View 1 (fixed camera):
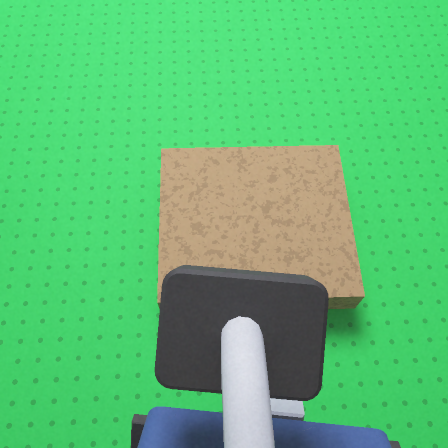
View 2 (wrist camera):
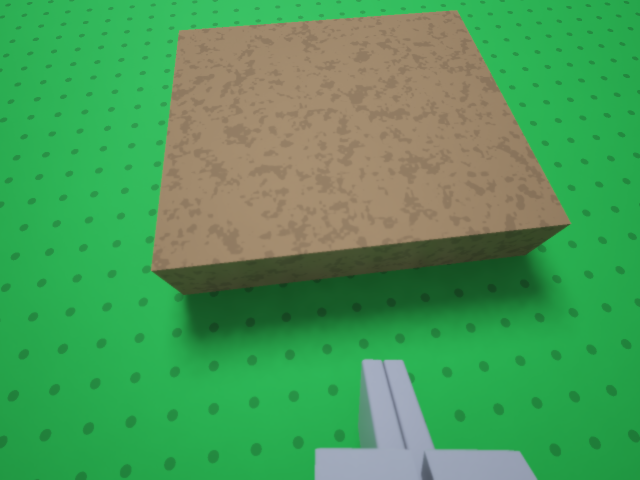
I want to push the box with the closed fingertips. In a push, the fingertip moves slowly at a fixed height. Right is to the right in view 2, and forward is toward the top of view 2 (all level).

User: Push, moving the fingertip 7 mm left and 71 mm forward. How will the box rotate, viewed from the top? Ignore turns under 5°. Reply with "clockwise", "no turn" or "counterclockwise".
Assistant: no turn

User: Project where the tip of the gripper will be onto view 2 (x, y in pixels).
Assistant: (344, 174)

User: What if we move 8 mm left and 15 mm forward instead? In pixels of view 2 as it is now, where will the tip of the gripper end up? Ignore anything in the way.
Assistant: (345, 334)

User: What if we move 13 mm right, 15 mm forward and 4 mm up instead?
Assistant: (423, 331)
